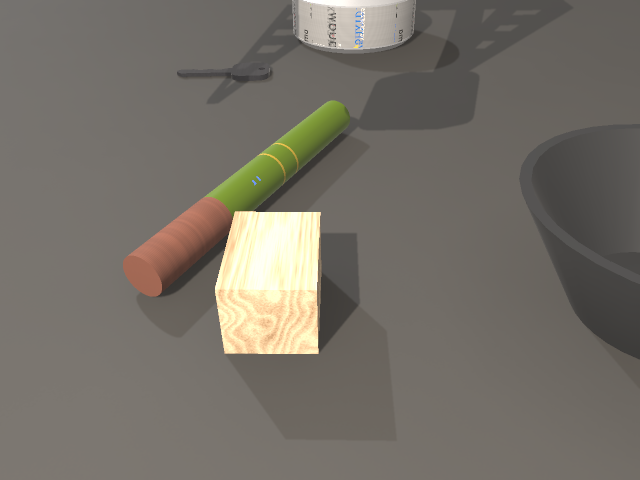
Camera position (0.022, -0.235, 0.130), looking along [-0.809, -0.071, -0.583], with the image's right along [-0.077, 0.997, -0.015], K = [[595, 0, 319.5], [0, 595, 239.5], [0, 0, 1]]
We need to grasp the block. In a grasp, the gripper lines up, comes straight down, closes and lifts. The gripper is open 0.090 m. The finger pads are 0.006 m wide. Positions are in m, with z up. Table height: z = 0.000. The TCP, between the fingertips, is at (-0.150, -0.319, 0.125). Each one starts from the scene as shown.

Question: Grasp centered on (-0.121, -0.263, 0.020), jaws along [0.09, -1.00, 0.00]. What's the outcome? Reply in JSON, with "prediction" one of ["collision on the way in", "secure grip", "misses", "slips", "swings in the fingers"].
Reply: {"prediction": "secure grip"}

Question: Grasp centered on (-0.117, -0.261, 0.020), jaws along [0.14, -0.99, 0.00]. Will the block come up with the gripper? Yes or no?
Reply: Yes

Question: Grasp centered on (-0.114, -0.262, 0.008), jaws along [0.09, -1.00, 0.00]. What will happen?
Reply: It's held firmly, and lifts cleanly.

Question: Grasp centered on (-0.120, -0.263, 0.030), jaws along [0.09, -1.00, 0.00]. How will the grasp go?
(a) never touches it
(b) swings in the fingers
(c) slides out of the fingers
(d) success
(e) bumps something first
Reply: a

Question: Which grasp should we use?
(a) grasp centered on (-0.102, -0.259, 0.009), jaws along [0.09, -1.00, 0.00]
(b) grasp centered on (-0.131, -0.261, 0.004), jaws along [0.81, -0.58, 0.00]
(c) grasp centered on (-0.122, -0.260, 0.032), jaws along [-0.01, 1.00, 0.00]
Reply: (a)

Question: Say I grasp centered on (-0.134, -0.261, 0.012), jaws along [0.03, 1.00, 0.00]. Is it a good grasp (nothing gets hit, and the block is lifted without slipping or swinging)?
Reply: No.
